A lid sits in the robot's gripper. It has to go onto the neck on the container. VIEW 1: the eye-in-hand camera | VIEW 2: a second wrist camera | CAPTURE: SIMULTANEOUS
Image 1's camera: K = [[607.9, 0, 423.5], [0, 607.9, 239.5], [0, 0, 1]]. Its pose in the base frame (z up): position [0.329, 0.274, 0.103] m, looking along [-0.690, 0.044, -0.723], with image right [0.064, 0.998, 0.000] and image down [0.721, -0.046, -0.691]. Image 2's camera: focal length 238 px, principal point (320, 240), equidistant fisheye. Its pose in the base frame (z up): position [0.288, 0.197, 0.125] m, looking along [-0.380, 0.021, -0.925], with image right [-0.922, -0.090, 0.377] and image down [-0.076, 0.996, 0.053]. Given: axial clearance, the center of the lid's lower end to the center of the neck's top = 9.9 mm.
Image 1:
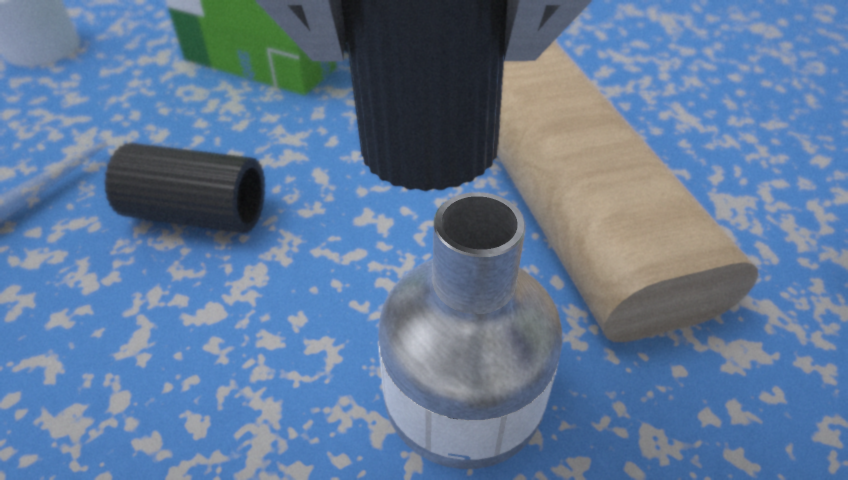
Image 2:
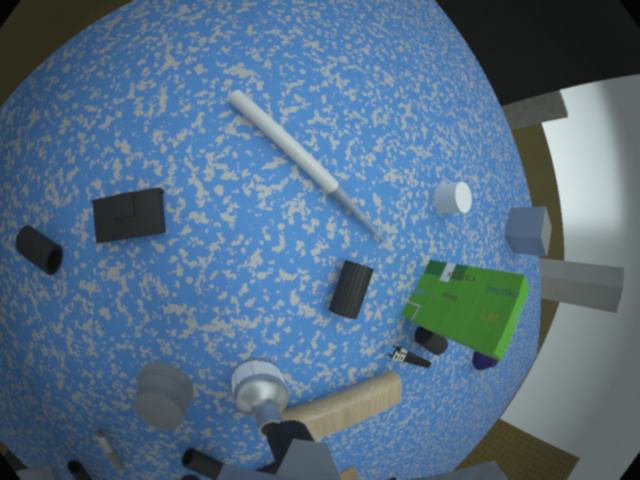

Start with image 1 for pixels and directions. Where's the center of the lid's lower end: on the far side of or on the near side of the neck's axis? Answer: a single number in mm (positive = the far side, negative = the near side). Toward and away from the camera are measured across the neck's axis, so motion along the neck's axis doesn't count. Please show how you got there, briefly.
Image 1: leading end at (429, 146), neck at (479, 221)
Image 2: leading end at (287, 434), neck at (271, 429)
Let g be the gap along the axis, d the offset away from image 1's camera, and s the offset to the right in image 1
s ≈ -7.1 mm
In image 1 it looks 9.0 mm out along the axis: 0.72 g + 0.7 d + 0.04 s = 9.0
In image 2 it looks 5.4 mm across the axis (right is positive): 0.95 d - 0.32 s = 5.4
Solving: g = 9.7 mm, d = 3.3 mm
Answer: +3.3
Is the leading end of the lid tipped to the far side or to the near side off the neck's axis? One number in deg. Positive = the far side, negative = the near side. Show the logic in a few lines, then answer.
If it were straight, the lid would be seen about 52° from end-on
It's seen about 54° from end-on
Its rear end leans 54 - 52 = 2° to the far side, so its leading end points to the near side
Answer: -2
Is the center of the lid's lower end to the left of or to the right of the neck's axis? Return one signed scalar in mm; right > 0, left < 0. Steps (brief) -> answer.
Leading end at (429, 146), neck at (479, 221)
Gap along the axis ≈ 9.9 mm
Pushed straight on, it lands at (429, 203)
Its miss has a component of 51.4 px left
Scale that way ≈ 7.25 px/mm
Offset = 51.4 / 7.25 = 7.1 mm
Answer: -7.1
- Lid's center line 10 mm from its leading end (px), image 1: (427, 76)
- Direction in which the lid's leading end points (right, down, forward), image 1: [0.03, 0.71, 0.71]
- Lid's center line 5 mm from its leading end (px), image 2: (290, 442)
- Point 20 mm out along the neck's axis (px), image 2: (283, 461)
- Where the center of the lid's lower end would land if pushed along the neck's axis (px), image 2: (281, 419)
